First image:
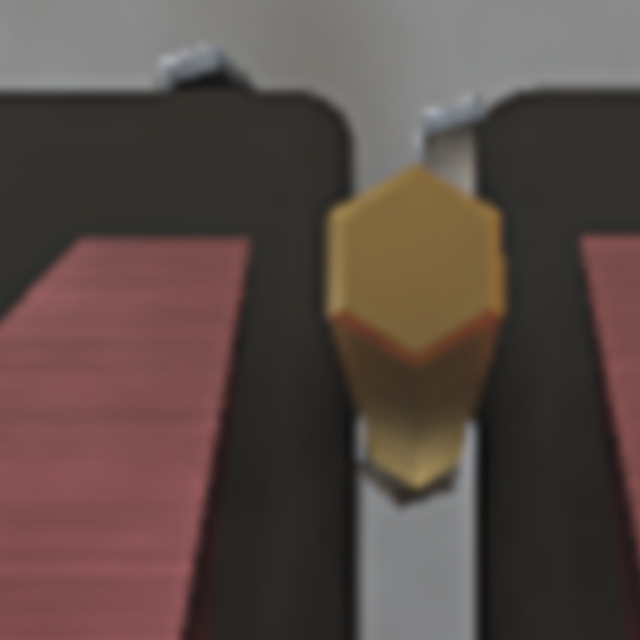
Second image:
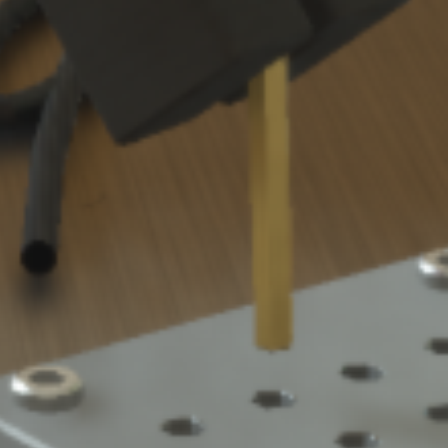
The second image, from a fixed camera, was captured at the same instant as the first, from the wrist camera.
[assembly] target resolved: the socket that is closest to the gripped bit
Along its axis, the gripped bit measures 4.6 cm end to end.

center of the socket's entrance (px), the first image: [411, 448]
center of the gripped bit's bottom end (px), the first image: [416, 432]
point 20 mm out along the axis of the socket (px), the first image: [409, 348]
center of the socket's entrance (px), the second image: [274, 399]
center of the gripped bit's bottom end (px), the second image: [274, 345]
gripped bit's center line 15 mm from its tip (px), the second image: [269, 147]
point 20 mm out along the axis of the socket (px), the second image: [282, 139]
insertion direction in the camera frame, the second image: [-0.02, 0.97, 0.22]
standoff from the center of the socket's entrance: 4.2 mm
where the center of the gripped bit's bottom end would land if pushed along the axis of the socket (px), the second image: [272, 399]
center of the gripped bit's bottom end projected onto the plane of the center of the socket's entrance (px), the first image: [416, 450]
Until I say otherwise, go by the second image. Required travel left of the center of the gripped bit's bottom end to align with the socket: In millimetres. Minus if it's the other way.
-0.1
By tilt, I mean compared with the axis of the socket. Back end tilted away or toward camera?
away
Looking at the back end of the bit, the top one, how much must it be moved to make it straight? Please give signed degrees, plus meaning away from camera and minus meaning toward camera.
-2°
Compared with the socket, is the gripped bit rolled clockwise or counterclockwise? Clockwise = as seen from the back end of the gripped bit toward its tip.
counterclockwise
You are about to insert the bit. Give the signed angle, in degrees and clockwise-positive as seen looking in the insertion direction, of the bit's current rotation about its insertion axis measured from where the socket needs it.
-12°
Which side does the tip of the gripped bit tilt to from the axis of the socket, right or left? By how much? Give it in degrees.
right, 3 deg
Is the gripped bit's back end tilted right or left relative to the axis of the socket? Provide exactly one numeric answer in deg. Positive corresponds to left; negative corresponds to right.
+3
